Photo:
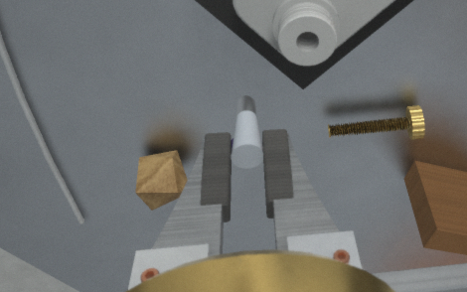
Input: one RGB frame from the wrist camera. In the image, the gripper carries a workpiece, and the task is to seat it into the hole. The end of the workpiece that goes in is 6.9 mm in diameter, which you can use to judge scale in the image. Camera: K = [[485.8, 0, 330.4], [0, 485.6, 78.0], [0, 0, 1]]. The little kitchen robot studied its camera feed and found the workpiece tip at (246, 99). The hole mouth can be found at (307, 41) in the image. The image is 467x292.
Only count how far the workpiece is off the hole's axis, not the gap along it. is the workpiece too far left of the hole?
yes
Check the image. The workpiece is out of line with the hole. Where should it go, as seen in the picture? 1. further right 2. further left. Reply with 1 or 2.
1
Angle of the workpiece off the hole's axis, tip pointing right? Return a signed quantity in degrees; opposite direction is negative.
-4
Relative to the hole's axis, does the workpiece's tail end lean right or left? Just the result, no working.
right
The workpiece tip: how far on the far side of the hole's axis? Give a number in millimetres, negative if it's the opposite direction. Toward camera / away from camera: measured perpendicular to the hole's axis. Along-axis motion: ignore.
25
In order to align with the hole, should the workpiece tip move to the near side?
yes
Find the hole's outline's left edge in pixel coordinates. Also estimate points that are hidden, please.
(296, 41)
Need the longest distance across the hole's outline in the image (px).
23
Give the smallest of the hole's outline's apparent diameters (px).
20
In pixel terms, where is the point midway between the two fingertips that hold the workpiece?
(246, 139)
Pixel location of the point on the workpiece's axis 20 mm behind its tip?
(246, 134)
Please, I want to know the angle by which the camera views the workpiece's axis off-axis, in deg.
36
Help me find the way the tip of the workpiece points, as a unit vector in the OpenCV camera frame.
[-0.15, -0.55, 0.82]
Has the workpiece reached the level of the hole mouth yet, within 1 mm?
yes
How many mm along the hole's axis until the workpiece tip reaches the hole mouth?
0 mm
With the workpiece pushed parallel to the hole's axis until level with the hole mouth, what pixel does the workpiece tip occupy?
(246, 98)
